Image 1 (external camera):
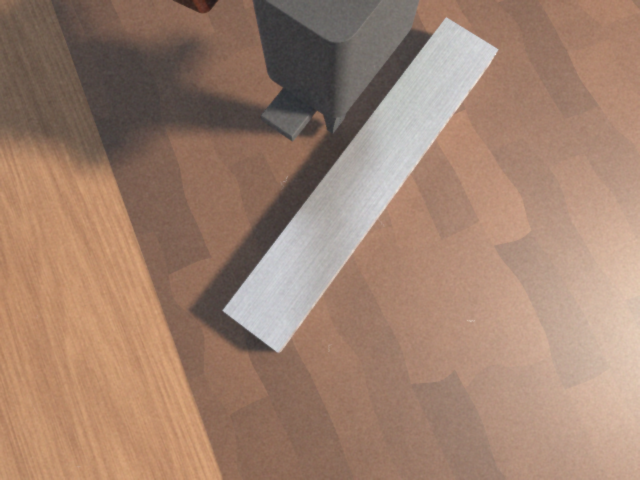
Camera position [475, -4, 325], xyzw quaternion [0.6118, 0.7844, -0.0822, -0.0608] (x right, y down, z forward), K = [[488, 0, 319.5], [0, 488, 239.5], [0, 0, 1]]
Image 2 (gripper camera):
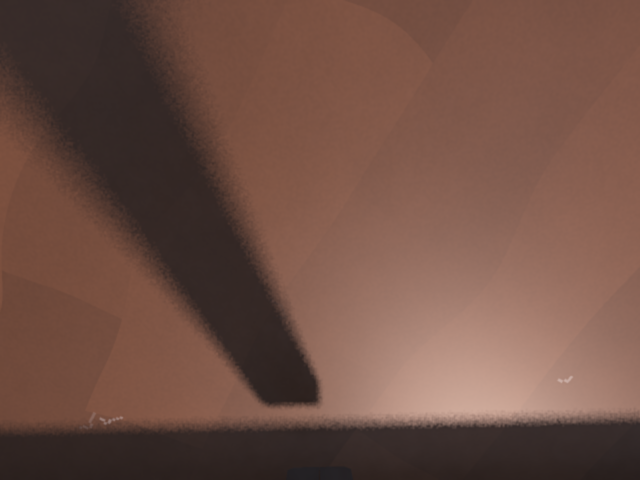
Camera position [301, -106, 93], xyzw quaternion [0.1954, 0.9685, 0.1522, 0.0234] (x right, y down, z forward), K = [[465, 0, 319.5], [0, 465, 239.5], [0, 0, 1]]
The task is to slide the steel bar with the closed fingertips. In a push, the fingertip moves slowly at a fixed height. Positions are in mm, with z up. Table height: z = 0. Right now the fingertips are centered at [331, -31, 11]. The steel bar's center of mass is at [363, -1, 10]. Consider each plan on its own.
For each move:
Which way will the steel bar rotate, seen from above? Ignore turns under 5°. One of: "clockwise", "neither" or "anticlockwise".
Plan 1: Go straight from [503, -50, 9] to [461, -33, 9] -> neither
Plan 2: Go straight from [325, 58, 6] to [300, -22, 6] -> anticlockwise
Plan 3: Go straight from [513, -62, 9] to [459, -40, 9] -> neither
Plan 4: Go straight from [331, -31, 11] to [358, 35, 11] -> clockwise
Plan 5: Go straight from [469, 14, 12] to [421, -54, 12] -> clockwise
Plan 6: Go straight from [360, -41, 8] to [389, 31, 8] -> anticlockwise
